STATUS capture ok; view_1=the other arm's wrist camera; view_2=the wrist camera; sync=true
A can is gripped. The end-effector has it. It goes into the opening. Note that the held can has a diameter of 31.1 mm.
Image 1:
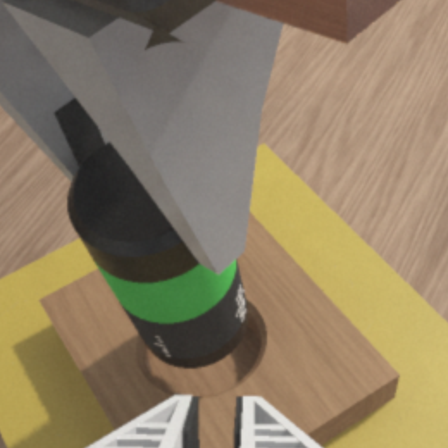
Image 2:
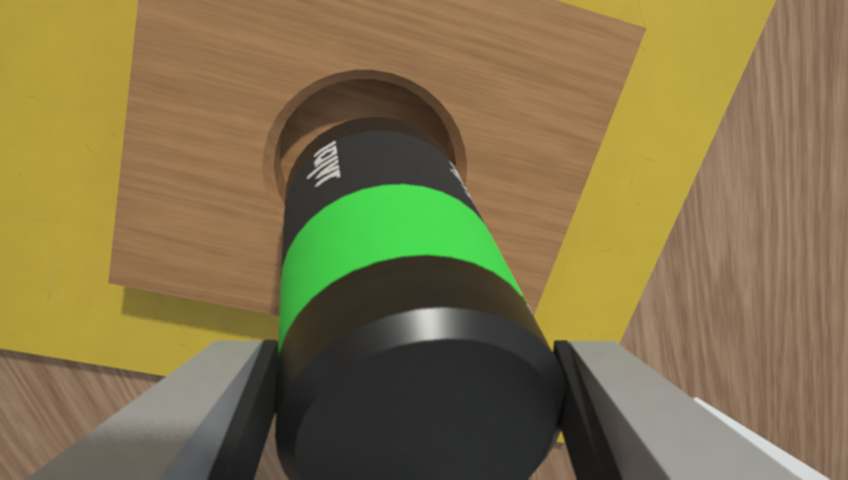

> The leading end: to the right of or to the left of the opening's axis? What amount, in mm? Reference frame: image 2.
Right, 1.0 mm
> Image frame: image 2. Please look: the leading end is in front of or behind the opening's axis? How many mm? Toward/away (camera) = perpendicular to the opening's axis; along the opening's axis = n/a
Behind, 0.6 mm
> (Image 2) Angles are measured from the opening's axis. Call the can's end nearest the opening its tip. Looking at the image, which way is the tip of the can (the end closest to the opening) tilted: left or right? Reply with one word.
left
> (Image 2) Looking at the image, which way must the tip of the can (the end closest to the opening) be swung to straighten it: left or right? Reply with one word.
right
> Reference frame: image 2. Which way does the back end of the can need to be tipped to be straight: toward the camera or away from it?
The back end needs to be tipped toward the camera.
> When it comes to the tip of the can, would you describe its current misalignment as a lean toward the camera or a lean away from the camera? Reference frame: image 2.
Toward
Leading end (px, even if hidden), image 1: (195, 321)
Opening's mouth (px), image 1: (201, 340)
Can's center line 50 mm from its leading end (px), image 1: (150, 213)
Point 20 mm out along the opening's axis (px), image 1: (189, 300)
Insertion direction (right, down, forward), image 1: [0.09, 0.49, 0.87]
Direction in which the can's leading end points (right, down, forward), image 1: [0.10, 0.38, 0.92]
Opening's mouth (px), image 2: (366, 173)
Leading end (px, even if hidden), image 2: (372, 195)
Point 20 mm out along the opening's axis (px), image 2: (367, 209)
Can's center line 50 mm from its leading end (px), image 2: (415, 383)
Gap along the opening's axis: 11.5 mm
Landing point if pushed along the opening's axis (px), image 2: (371, 176)
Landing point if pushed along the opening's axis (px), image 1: (202, 343)
